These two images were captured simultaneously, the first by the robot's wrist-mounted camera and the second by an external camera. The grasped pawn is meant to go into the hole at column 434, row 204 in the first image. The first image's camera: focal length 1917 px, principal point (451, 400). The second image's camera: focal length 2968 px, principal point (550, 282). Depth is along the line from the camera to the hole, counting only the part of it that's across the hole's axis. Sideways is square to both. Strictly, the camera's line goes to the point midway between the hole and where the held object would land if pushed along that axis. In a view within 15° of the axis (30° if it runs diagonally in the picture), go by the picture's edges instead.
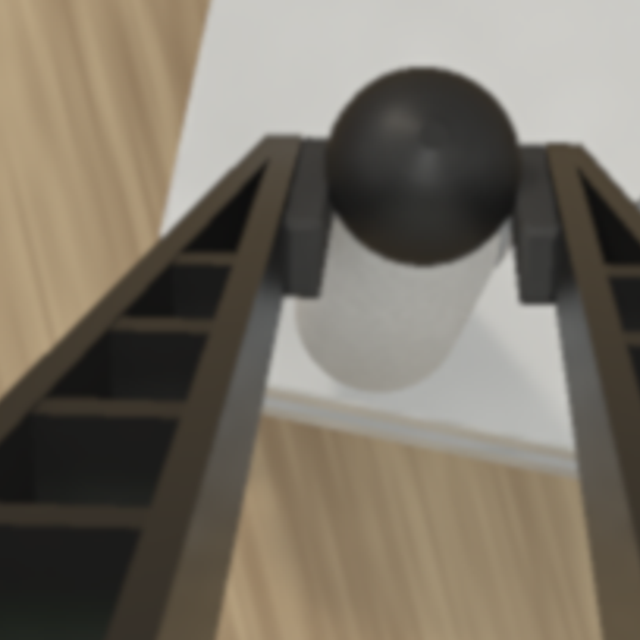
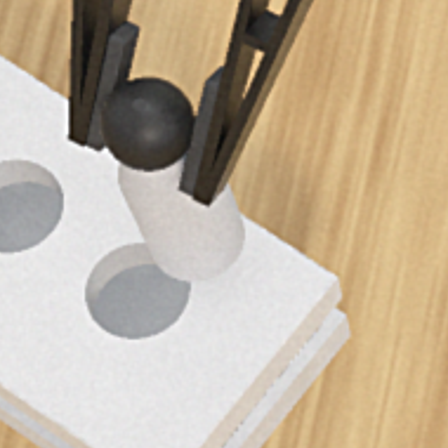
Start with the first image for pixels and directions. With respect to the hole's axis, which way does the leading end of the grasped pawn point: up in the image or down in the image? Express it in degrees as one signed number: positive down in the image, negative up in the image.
3.8
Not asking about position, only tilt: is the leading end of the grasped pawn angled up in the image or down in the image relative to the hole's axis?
Down
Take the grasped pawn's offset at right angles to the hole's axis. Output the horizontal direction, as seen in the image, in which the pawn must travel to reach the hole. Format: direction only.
right
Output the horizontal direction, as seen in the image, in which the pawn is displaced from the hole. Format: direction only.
left
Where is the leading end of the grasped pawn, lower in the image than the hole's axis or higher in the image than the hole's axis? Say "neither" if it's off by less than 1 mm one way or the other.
Lower
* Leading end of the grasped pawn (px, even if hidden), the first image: (377, 311)
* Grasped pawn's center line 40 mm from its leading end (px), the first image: (421, 174)
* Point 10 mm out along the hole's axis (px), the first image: (446, 178)
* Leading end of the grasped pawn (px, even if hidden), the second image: (197, 237)
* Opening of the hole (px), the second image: (137, 290)
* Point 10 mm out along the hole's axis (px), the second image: (127, 262)
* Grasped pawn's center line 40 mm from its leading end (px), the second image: (150, 129)
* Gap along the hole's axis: 0.003 m
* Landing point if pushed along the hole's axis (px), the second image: (200, 246)
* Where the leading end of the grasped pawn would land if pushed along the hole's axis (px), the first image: (375, 316)
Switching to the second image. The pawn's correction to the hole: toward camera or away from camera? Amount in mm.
Toward camera, 4 mm.
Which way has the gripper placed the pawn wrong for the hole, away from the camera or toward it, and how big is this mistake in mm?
Away from the camera, 4 mm.
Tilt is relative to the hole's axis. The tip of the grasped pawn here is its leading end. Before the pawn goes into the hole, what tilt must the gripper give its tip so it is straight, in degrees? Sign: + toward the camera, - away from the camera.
+2.9°
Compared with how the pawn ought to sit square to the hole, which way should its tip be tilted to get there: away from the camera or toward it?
Toward it
